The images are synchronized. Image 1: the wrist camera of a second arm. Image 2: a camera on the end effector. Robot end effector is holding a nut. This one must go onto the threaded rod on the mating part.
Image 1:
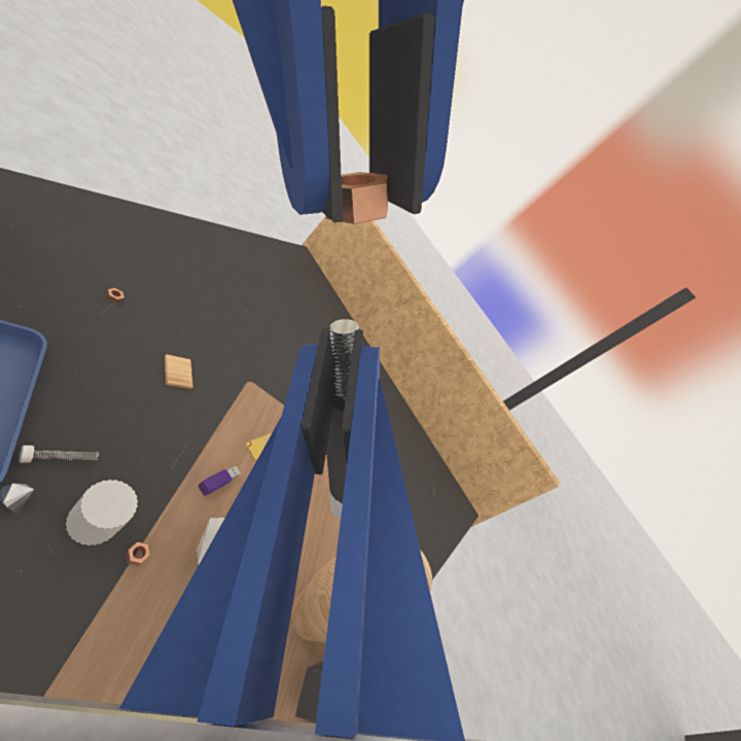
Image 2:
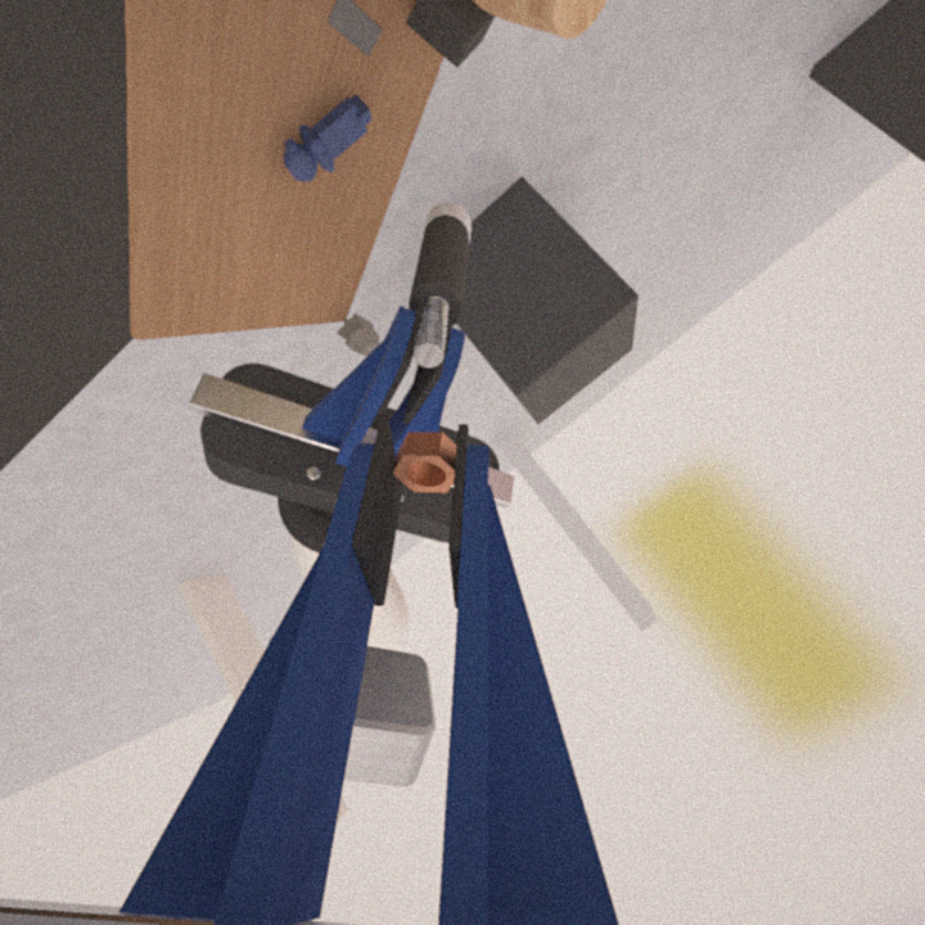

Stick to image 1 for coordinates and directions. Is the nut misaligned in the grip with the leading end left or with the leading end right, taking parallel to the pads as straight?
Right

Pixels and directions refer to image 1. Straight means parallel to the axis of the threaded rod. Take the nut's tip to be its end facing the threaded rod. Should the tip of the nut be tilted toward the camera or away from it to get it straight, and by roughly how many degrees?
Toward the camera, 3°

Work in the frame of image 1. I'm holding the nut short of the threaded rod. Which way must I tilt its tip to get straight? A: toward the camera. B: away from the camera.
A

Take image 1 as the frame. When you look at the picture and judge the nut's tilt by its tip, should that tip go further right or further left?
The tip should go further left.

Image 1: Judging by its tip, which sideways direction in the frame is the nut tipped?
Right

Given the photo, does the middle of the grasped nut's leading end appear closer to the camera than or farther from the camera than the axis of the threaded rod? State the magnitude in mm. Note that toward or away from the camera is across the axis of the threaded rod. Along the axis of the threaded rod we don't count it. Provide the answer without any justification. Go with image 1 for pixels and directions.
Closer, 2.7 mm

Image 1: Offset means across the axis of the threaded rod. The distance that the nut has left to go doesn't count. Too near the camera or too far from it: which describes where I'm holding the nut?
Too near the camera.
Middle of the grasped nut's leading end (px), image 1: [357, 213]
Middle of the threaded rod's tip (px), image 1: [344, 325]
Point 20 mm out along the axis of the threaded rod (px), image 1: [341, 250]
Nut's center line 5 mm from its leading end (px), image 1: [356, 189]
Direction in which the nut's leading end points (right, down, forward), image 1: [0.04, 0.79, 0.62]
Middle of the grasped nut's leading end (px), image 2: [430, 450]
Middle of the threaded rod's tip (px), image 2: [428, 356]
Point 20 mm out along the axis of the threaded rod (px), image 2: [419, 410]
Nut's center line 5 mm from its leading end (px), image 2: [426, 468]
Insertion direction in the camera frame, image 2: [0.05, -0.76, 0.65]
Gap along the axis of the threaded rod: 28.9 mm
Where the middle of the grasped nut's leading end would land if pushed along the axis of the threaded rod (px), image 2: [440, 368]
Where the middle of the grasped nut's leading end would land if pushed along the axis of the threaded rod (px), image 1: [359, 330]
